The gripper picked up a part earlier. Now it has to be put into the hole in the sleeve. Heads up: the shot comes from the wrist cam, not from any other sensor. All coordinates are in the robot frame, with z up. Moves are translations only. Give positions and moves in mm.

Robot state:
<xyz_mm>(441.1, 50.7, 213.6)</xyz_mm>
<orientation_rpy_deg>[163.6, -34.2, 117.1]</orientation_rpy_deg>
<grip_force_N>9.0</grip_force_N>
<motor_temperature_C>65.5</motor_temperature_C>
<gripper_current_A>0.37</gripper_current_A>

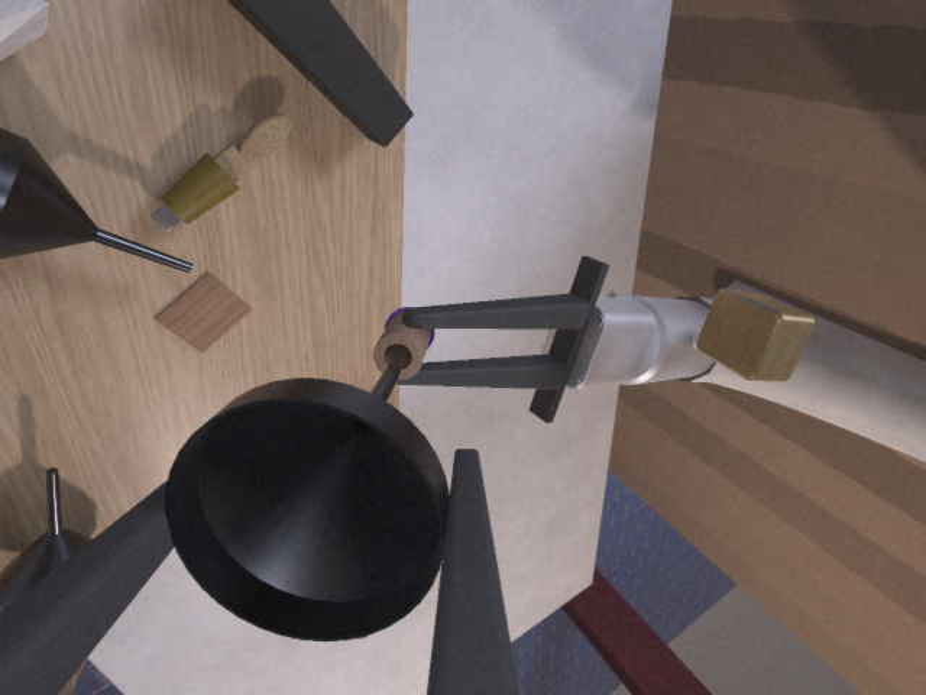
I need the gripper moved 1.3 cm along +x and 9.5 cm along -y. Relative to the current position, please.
(13.0, -95.0, 0.0)
